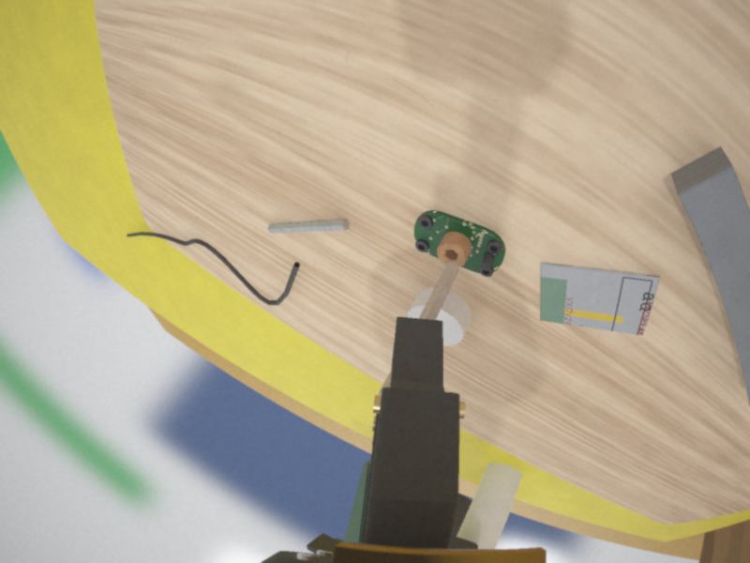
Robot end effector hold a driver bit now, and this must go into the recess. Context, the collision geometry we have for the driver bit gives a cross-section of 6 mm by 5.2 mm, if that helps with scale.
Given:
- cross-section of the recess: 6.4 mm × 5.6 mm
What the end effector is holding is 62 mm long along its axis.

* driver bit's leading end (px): (453, 266)
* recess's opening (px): (451, 255)
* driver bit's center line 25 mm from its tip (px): (430, 312)
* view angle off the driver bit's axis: 46°
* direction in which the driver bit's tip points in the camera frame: [0.45, -0.68, 0.58]
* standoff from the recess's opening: 11 mm
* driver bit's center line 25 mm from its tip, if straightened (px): (429, 312)
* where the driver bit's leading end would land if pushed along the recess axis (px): (461, 250)
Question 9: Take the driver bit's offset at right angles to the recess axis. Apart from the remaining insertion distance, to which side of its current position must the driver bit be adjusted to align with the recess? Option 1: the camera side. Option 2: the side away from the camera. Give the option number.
2
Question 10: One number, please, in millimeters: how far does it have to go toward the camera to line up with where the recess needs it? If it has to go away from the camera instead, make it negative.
-6 mm
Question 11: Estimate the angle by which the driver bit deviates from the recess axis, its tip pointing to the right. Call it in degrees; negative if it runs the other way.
-1
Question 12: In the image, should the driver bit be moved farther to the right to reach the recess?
No
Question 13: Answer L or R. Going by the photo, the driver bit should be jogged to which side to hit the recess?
L
